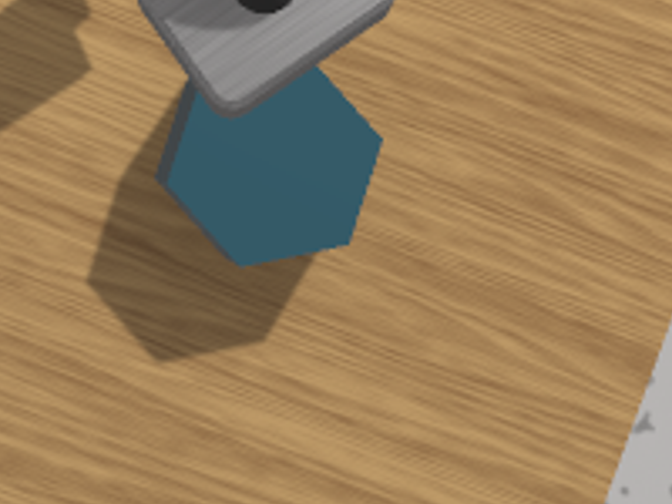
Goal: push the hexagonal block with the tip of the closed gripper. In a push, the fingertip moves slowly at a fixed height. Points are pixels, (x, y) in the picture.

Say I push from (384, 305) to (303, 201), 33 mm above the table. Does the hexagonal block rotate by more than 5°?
No
